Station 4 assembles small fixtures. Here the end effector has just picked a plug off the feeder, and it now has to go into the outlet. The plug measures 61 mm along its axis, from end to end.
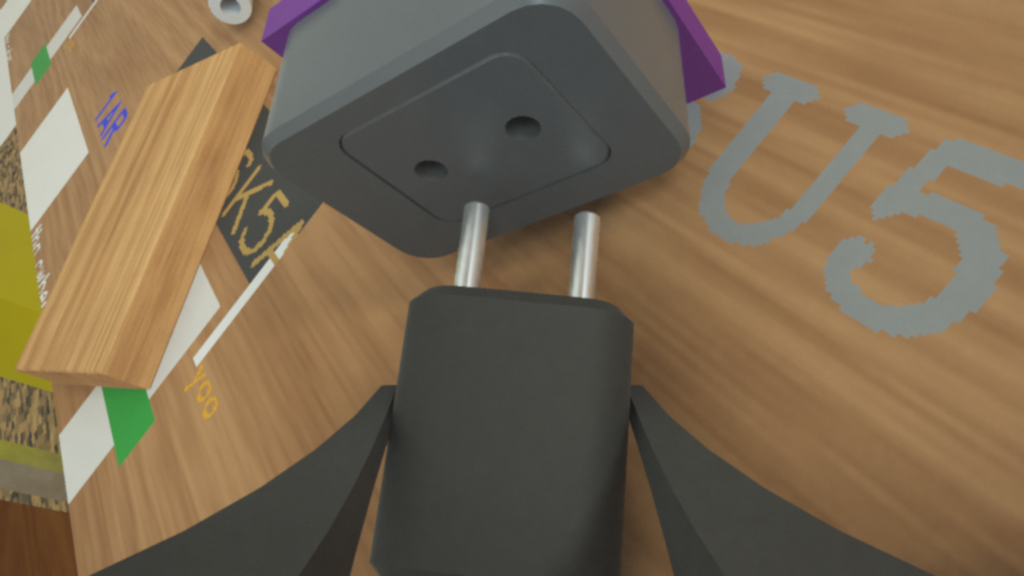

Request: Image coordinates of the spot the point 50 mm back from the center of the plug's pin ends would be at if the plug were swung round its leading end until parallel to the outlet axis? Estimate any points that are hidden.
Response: (526, 506)

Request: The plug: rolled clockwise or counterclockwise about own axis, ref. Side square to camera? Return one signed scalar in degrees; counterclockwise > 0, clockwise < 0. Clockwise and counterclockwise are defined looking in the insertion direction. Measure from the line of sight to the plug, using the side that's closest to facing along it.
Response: +2

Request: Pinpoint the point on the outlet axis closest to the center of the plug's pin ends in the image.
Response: (473, 169)

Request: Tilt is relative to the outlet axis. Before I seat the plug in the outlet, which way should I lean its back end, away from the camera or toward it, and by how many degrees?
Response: Toward the camera, by 10 degrees.

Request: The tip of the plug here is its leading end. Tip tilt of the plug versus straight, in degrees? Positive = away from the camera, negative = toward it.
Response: -10°

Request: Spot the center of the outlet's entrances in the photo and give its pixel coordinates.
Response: (475, 150)

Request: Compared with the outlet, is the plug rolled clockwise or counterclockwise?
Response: Clockwise

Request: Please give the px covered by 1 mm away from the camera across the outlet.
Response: 4.0

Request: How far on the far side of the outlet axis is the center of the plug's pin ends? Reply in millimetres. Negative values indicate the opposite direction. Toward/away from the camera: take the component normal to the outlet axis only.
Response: +10.5

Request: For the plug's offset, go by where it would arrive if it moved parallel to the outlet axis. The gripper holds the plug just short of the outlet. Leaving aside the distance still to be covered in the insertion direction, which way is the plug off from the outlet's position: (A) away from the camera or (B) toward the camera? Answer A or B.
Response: A

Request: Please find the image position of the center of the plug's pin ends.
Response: (532, 210)

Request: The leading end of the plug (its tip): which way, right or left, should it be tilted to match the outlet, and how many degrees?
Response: Left, 4°

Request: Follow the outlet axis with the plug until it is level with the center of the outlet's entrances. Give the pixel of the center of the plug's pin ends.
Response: (532, 191)

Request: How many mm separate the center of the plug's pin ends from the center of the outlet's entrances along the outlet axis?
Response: 3.9 mm

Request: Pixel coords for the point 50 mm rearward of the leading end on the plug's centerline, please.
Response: (501, 512)

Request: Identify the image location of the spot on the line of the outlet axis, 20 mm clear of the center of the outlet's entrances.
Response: (468, 256)
